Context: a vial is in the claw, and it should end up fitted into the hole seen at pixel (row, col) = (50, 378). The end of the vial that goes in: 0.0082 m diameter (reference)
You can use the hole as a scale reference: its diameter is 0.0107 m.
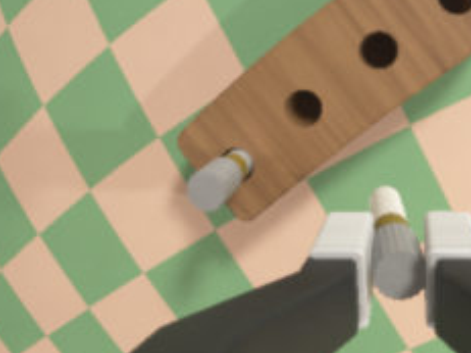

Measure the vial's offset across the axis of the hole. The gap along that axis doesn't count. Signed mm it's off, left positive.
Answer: -1.0 mm

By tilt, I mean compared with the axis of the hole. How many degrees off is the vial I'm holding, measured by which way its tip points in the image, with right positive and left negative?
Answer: -4°

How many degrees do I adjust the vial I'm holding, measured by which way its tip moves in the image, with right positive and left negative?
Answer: 4°

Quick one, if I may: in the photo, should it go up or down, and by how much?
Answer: Up, 40.0 mm
